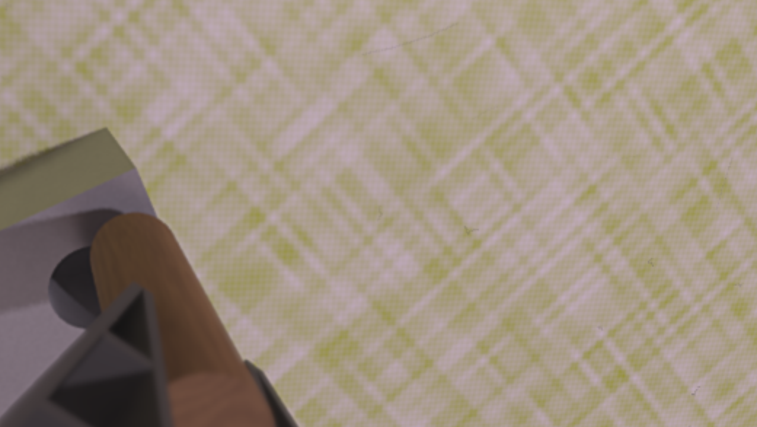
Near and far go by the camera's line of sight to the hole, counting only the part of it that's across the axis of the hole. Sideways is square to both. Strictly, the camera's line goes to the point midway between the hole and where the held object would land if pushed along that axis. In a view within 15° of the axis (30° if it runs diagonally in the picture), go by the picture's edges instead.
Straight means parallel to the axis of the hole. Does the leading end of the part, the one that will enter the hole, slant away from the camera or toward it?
away

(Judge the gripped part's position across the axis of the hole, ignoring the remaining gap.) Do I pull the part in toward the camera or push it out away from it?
Push it out away from the camera, 5.4 mm.

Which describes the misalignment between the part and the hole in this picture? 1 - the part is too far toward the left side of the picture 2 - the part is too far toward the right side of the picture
2

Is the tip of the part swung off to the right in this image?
Yes.

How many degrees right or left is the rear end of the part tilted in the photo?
3° left.

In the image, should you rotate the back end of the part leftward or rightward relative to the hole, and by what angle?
Rightward, 3°
